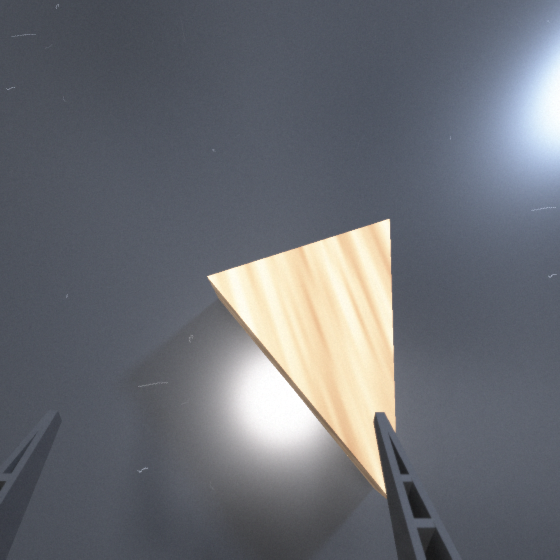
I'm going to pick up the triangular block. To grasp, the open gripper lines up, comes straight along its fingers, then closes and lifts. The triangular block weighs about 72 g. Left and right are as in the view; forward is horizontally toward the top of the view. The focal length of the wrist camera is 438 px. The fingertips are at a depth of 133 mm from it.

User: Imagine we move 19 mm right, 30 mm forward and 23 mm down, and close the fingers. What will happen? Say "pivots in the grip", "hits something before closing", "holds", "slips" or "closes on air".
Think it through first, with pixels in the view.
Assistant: Open fingertips: (153, 328) and (407, 330)
Their height above the table: 27 mm
Way in: clear.
The fingers overlap it by 14 mm from their tips.
Width at the pads: 54 mm
Once gripped, the pads press on it about 20° from head-on.
Weight: about 72 g
Center of mass: (324, 332)
The pads can hold that.
Answer: holds

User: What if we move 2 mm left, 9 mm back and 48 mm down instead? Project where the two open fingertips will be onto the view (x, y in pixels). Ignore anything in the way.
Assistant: (106, 437) and (343, 437)

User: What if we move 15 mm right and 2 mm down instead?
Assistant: (111, 414) and (420, 416)

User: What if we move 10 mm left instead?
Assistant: (26, 415) and (341, 416)

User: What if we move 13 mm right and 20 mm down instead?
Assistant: (123, 414) and (397, 415)
